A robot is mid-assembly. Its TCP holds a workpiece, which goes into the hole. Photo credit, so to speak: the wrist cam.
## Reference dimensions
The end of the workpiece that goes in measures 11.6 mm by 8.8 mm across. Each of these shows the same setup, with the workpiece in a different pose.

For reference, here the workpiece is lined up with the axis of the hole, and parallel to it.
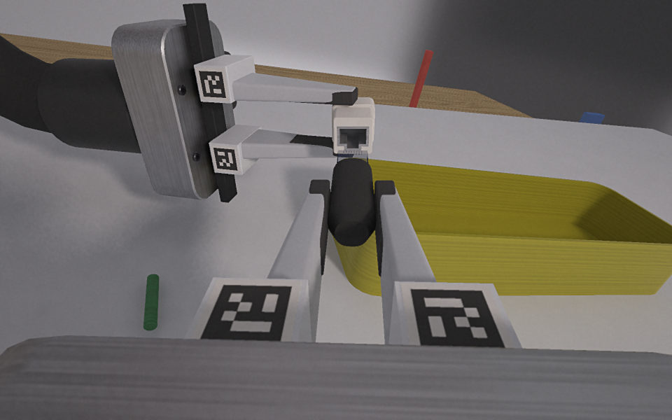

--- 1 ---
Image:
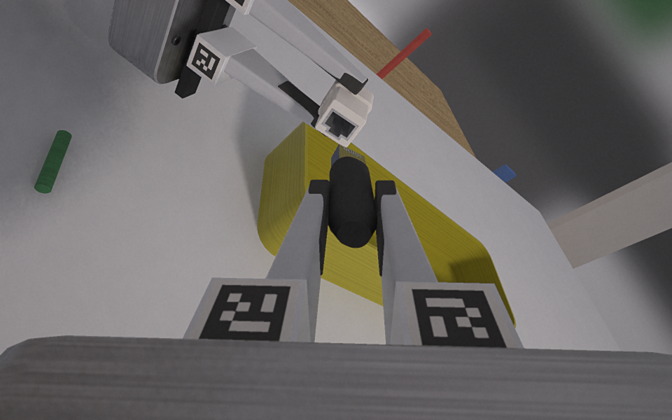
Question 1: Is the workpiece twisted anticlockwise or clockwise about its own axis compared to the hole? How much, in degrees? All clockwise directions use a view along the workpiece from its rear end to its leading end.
Anticlockwise, 5°
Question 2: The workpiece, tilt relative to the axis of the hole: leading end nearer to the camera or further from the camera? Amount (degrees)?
Further, 9°
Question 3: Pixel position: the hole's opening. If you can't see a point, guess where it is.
x=340, y=124
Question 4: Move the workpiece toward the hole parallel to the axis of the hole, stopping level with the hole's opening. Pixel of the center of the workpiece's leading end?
x=354, y=127
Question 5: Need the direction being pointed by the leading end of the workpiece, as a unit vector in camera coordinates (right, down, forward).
[-0.01, -0.53, 0.85]

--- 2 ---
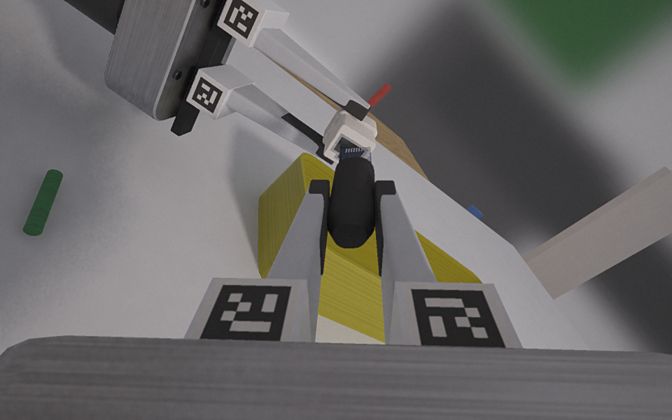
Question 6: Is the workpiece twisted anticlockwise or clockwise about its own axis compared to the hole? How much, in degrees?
Anticlockwise, 39°
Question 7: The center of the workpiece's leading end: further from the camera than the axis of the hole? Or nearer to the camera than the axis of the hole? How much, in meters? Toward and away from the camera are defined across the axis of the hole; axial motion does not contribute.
Nearer, 0.0054 m
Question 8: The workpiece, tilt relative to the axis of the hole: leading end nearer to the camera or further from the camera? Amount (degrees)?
Nearer, 2°
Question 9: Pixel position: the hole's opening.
x=349, y=150
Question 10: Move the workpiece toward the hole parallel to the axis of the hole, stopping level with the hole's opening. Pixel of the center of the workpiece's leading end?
x=356, y=138
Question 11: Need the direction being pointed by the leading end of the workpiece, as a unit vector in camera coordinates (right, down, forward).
[0.08, -0.55, 0.83]
